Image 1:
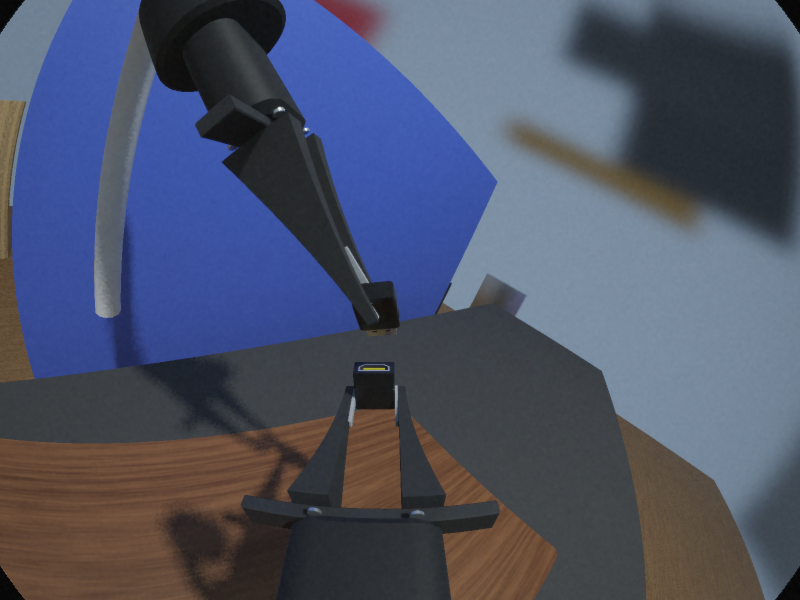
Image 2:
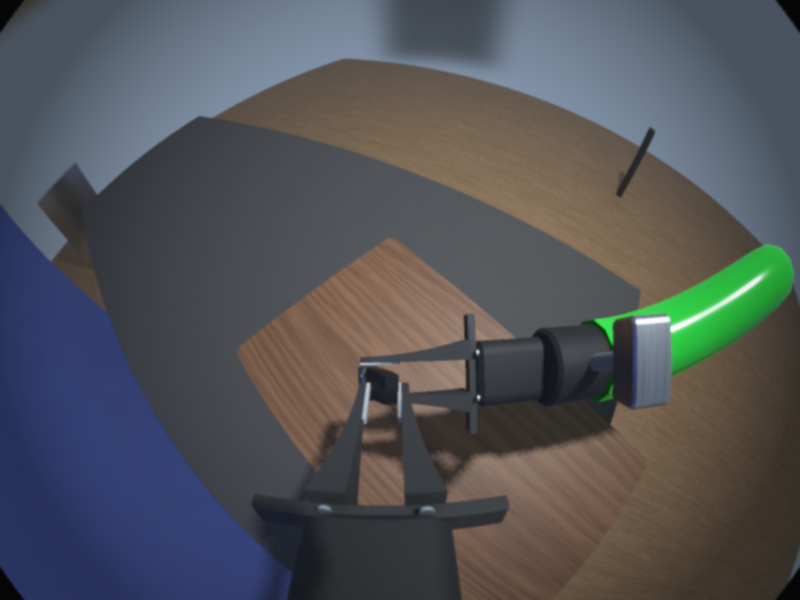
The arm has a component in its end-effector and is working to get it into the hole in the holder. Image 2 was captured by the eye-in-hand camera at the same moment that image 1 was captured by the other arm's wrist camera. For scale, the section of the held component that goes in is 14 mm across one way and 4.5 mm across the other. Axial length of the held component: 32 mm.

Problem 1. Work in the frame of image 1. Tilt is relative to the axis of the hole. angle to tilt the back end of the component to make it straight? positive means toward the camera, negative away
-34°
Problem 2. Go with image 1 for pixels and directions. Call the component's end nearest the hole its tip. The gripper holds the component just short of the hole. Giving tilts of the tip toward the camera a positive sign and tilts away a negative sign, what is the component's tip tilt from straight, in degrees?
-34°
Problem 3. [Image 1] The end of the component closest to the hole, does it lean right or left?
It leans right.
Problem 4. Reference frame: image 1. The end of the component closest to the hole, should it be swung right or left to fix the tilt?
It should be swung left.
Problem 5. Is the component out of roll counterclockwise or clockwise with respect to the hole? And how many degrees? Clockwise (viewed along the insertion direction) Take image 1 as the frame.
0°
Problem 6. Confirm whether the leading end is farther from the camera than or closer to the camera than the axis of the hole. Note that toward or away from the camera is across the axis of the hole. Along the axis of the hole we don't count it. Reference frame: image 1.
Closer
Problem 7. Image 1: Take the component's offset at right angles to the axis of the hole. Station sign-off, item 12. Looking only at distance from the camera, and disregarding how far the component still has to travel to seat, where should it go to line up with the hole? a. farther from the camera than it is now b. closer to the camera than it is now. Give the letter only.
a
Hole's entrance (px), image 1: (373, 367)
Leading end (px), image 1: (382, 331)
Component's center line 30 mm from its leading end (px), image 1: (372, 293)
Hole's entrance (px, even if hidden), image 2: (366, 382)
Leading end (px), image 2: (364, 378)
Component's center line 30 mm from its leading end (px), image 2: (390, 389)
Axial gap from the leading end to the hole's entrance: 21.5 mm
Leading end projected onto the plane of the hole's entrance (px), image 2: (368, 375)
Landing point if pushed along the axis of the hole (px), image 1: (383, 369)
